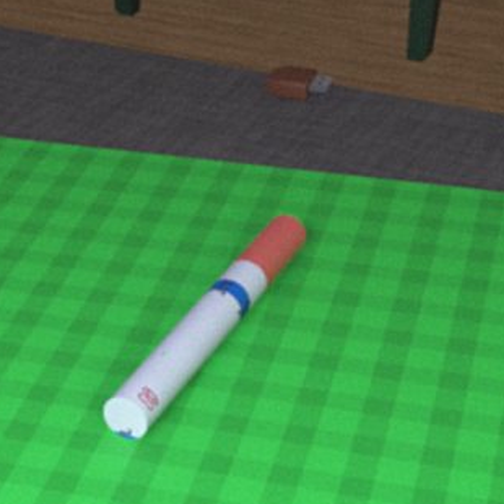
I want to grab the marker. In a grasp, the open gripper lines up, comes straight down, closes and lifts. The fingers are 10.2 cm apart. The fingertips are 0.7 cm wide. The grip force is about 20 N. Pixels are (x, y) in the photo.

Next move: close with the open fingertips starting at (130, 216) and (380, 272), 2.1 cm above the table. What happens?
The fingers miss it, and close on air.
